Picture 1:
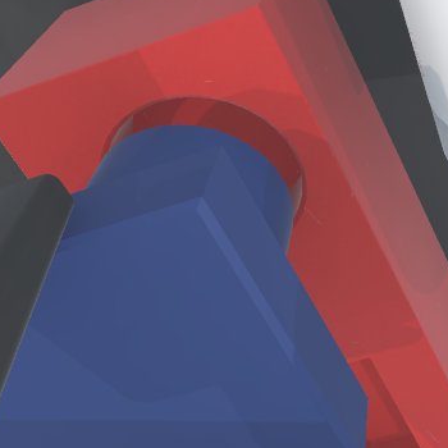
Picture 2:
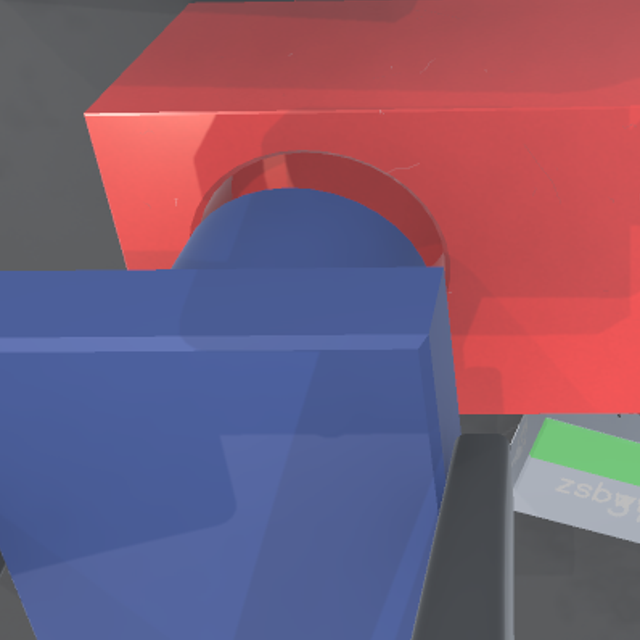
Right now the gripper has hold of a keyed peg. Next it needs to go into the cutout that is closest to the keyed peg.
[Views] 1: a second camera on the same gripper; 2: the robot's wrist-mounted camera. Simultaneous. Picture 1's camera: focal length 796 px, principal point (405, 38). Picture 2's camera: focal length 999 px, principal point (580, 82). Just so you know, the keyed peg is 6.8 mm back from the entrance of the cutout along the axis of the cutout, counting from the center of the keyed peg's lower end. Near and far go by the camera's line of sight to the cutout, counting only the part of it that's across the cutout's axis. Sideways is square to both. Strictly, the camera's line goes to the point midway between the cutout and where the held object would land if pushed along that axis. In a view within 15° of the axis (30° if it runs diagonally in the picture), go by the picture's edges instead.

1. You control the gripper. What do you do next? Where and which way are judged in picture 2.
It's lined up and straight, so slide it straight in.
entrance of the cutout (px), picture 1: (203, 184)
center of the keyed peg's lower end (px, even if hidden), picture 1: (193, 207)
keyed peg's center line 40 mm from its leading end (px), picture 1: (120, 392)
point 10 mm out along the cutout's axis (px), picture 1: (190, 218)
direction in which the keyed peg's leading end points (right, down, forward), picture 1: [0.01, -0.45, 0.89]
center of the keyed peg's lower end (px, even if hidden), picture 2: (309, 292)
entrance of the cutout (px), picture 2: (320, 262)
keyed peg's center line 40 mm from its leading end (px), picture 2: (215, 524)
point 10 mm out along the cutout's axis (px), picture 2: (303, 305)
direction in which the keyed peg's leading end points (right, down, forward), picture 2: [0.01, -0.45, 0.89]
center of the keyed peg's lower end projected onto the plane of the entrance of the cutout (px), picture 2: (320, 263)
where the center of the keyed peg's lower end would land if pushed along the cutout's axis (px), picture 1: (202, 184)
